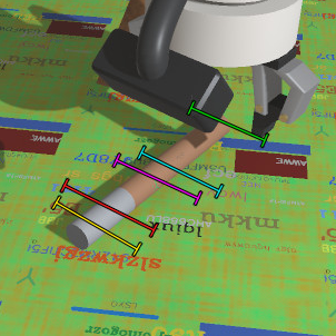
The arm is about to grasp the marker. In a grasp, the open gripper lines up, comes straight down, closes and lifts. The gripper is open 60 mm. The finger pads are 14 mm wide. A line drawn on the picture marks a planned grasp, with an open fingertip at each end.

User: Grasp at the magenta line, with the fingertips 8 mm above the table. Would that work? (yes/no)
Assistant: yes
